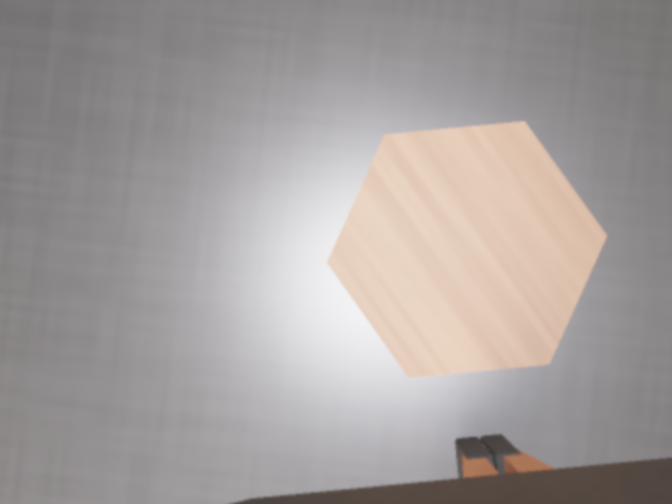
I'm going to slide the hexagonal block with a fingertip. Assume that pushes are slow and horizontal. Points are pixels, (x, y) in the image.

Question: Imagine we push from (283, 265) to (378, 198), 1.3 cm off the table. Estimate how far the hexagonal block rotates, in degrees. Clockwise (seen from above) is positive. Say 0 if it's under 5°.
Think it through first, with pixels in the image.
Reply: In the image, it goes mostly right.
The center of mass is at (463, 250).
The push's line passes above the center of mass.
Pushing right, above the center of mass, turns it clockwise.
Answer: 20
